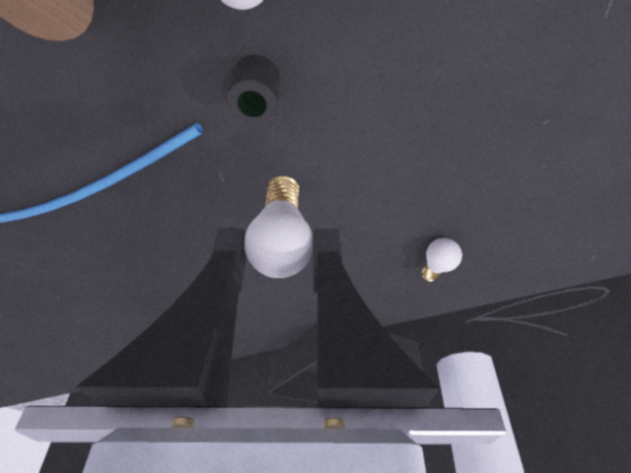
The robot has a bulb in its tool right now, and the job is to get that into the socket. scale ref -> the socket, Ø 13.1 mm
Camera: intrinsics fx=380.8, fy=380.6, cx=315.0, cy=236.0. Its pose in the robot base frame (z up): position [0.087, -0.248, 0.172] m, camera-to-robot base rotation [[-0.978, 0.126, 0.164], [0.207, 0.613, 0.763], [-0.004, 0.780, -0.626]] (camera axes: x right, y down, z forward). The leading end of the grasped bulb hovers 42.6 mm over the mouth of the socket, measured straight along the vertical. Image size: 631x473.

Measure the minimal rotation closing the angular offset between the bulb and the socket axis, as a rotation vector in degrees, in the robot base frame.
[5, -1, 0]
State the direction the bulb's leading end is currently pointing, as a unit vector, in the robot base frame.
[-0.02, -0.09, -1.00]
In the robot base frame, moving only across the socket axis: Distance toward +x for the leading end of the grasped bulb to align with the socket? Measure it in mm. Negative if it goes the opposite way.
13.5
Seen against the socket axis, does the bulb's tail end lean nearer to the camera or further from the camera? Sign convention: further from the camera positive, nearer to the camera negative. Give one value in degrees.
5
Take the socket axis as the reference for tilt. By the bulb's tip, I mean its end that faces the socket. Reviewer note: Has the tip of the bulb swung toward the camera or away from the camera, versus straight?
The tip has swung 5° toward the camera.
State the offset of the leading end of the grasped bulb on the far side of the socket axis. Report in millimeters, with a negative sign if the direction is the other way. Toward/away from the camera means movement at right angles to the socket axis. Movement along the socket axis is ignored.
5.0
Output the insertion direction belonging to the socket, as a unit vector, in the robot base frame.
[0.00, 0.00, -1.00]
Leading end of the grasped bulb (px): (283, 185)
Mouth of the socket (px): (252, 104)
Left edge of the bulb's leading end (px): (268, 183)
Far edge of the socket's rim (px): (250, 117)
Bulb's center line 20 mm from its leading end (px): (280, 228)
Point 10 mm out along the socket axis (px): (249, 117)
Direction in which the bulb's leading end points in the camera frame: [0.00, -0.83, 0.55]
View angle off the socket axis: 33°
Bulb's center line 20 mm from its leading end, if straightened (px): (279, 225)
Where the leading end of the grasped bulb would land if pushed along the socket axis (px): (288, 120)
